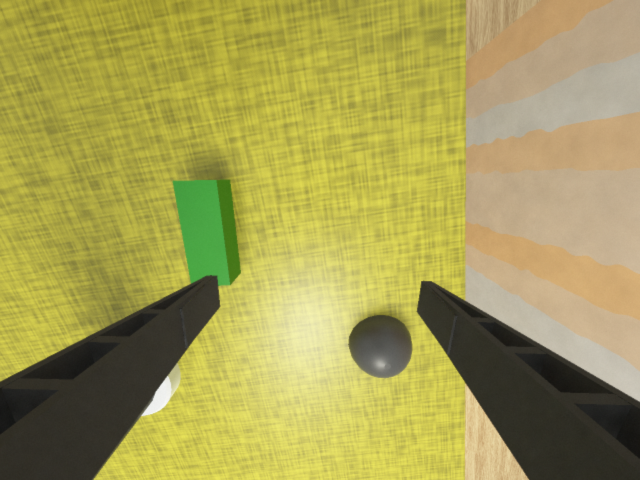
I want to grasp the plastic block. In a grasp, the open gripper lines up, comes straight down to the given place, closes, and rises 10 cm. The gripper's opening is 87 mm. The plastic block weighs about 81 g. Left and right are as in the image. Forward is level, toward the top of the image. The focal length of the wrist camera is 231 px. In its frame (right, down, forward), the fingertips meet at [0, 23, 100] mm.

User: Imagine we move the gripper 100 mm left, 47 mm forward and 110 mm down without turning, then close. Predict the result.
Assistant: It's held firmly, and lifts cleanly.

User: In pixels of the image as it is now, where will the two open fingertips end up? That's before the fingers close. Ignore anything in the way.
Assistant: [151, 178] and [253, 181]

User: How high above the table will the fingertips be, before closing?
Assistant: 15 mm
